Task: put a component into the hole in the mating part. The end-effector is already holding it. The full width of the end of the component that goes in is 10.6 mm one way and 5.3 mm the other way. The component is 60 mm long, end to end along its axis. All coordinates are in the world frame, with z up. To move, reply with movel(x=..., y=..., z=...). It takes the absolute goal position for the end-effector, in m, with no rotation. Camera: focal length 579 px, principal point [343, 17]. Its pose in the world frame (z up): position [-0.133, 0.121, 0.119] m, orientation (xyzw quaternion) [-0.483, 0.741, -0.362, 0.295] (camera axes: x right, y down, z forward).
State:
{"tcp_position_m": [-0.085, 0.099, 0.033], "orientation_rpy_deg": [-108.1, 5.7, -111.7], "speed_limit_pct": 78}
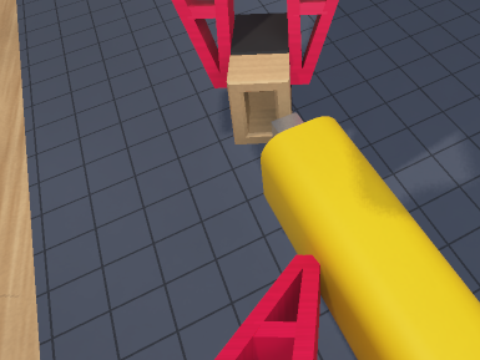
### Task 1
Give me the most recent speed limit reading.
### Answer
78%

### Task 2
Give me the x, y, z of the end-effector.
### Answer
[-0.085, 0.099, 0.033]

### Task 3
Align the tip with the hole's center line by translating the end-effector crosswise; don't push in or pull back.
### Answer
movel(x=-0.084, y=0.103, z=0.037)
